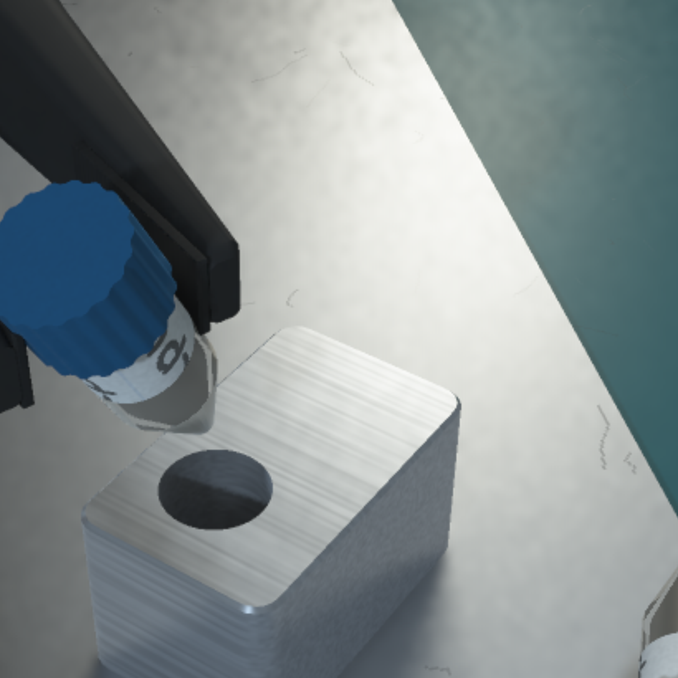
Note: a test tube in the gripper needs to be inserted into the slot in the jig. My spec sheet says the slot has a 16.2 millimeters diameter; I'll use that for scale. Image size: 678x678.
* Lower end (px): x=200, y=422
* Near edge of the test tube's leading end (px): x=203, y=434
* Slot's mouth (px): x=215, y=488
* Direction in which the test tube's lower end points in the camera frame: [0.31, 0.40, 0.87]
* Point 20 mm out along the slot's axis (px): x=210, y=380
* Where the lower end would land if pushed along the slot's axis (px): x=204, y=489
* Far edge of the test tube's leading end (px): x=198, y=410
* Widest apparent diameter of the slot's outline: 115 px
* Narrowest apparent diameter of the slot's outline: 80 px
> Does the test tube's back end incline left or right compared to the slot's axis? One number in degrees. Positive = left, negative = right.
20
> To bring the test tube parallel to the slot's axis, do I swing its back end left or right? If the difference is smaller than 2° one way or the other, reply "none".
Right
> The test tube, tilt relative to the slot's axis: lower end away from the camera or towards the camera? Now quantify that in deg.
20° away
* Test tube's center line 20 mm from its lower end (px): x=142, y=354
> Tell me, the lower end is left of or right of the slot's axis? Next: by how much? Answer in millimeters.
1.5 mm left
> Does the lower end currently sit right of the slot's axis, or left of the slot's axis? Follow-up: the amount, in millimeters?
1.5 mm left
